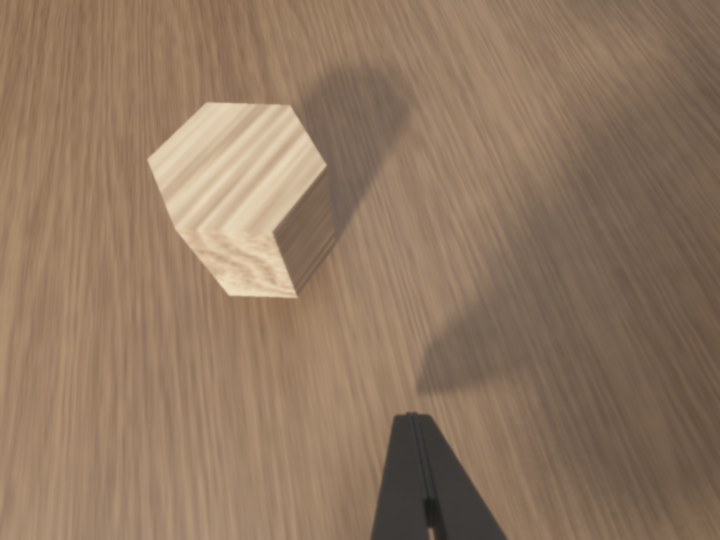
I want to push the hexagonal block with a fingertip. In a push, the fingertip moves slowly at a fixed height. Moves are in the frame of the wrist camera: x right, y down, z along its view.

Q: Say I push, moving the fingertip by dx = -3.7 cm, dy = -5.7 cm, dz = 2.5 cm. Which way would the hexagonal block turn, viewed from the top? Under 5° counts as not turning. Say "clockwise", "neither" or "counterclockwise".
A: counterclockwise

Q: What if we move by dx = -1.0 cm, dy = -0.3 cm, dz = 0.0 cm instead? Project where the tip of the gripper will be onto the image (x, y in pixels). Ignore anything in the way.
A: (368, 413)
